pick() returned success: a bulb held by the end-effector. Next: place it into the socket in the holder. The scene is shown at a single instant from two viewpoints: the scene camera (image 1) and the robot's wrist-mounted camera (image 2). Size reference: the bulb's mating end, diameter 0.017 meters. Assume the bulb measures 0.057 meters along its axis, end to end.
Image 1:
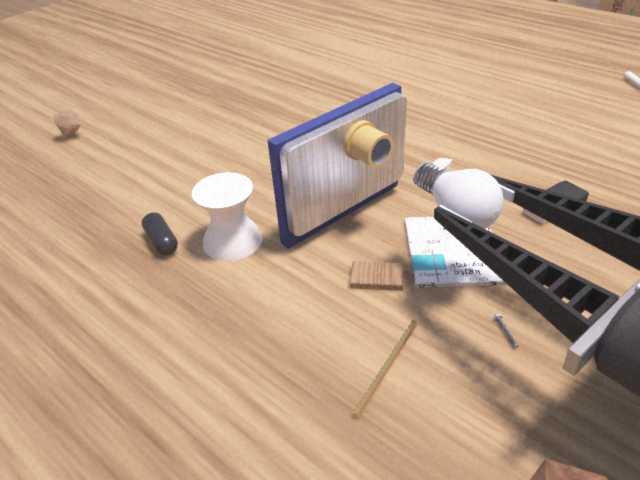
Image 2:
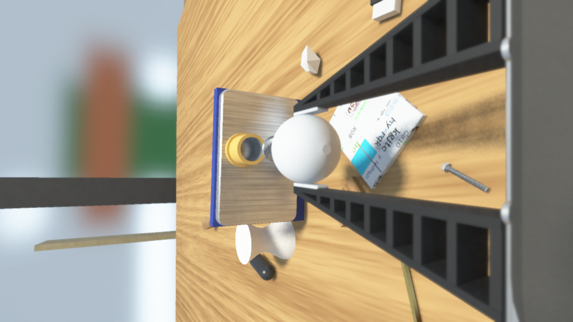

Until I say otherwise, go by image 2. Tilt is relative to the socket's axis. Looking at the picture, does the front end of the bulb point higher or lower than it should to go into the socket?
higher

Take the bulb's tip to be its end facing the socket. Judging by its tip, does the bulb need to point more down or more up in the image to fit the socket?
down
